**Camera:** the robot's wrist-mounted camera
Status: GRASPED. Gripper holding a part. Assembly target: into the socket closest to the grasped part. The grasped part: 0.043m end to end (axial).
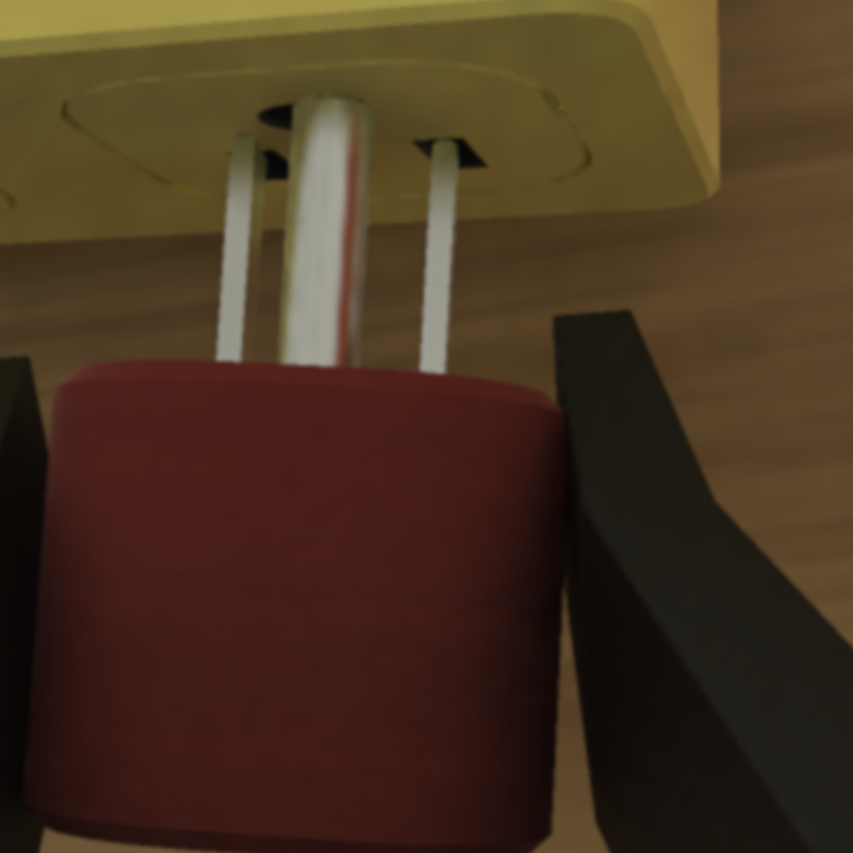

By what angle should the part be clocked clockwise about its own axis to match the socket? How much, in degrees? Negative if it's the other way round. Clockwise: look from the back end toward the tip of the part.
-12
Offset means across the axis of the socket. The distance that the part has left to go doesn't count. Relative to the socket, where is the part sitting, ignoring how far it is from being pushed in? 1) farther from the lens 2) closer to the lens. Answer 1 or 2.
2
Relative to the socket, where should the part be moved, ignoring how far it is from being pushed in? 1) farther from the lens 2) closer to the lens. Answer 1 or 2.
1
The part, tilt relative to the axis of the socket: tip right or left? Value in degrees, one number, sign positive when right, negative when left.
3
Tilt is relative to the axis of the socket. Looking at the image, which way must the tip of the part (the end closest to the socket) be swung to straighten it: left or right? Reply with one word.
left
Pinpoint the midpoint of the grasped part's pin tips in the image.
(341, 126)
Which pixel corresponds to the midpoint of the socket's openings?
(337, 141)
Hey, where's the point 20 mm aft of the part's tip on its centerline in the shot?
(322, 448)
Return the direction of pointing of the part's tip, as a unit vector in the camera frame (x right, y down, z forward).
[0.06, -0.99, 0.11]
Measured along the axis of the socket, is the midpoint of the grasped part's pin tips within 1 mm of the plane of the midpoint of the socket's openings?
Yes
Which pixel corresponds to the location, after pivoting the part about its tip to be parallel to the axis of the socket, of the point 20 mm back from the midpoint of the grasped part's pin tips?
(338, 448)
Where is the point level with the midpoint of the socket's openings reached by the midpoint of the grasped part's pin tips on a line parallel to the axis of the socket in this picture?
(341, 117)
